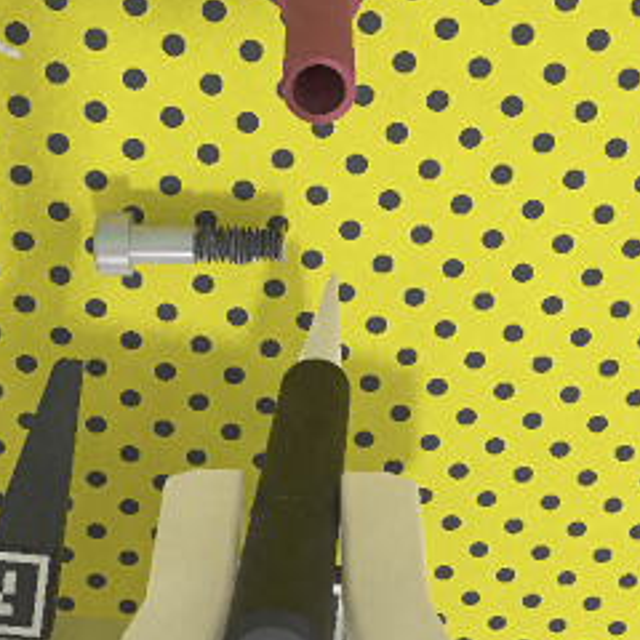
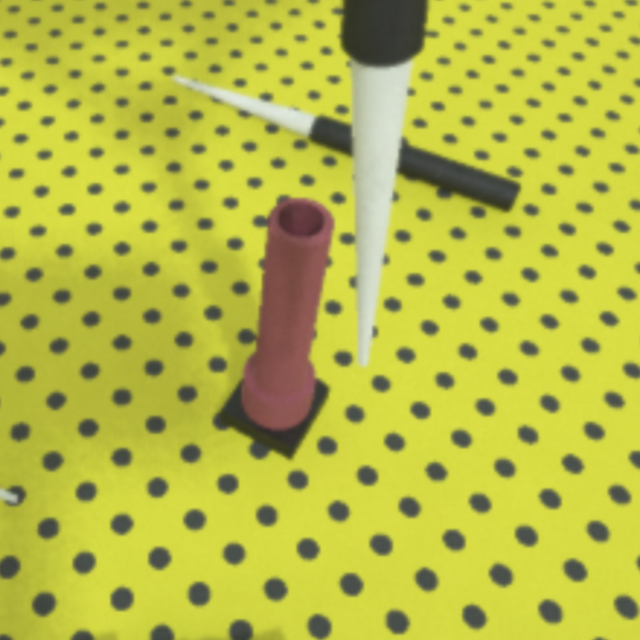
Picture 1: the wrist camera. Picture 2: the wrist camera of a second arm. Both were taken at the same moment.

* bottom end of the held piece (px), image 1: (333, 277)
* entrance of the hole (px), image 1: (319, 89)
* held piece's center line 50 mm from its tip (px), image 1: (313, 405)
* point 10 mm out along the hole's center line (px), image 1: (319, 116)
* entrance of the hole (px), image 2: (301, 219)
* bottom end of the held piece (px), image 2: (363, 362)
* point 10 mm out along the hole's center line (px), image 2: (307, 174)
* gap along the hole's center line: 2.1 mm
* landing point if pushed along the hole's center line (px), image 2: (360, 370)
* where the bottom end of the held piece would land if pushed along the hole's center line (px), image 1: (333, 270)

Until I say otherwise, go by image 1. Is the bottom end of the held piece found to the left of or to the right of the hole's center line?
right

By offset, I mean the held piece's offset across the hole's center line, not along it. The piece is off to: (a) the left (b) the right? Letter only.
b

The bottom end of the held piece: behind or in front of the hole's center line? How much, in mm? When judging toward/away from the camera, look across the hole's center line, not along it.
behind, 28.8 mm

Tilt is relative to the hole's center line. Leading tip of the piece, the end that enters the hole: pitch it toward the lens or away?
Toward the lens

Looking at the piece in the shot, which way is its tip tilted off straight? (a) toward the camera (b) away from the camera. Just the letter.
b
